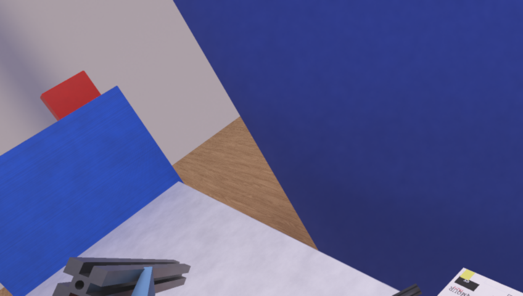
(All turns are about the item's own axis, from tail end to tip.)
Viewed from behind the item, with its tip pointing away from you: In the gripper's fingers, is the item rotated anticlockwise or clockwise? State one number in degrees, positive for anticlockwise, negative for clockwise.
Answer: -20
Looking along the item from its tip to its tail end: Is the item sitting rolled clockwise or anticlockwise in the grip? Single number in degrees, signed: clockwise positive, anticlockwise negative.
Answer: -20
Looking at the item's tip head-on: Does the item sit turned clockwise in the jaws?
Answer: No
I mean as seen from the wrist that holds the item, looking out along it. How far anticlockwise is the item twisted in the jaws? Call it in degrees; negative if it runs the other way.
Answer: -20
